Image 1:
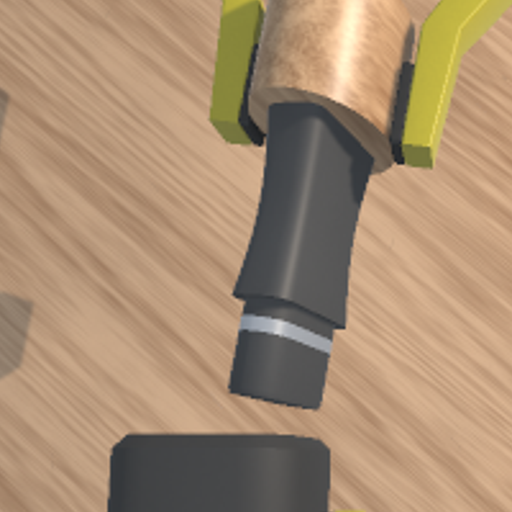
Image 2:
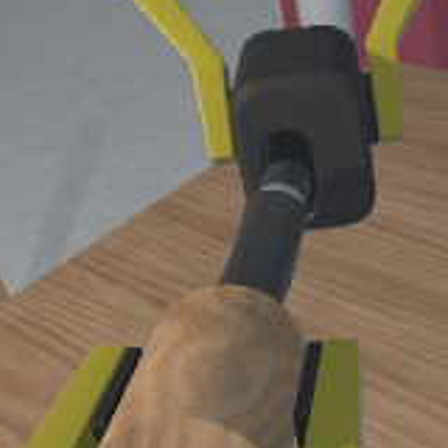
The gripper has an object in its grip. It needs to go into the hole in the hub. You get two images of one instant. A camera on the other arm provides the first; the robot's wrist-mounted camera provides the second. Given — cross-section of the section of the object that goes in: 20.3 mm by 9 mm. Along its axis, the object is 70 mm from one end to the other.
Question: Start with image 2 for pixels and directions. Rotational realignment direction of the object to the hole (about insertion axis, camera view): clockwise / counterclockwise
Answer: counterclockwise

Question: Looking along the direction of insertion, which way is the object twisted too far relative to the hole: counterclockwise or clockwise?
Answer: clockwise

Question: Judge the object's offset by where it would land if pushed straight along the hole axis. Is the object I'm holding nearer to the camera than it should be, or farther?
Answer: It's farther than it should be.

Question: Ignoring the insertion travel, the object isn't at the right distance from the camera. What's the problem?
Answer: It's too far from the camera.

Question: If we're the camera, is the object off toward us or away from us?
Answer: away from us

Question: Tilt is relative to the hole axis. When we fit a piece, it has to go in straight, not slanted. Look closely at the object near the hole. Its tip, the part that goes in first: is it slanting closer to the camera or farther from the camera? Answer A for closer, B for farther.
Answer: A

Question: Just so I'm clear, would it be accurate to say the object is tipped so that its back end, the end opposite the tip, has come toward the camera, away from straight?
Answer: No

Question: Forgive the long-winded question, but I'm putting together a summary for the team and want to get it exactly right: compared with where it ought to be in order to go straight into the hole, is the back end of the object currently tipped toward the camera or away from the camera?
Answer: Away

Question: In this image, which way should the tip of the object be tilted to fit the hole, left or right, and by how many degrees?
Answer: Left, 8 degrees

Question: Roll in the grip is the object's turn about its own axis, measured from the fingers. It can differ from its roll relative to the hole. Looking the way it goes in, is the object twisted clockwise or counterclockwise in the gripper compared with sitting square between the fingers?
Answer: It's twisted clockwise in the gripper.

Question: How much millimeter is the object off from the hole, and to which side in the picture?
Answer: 1.4 mm to the left
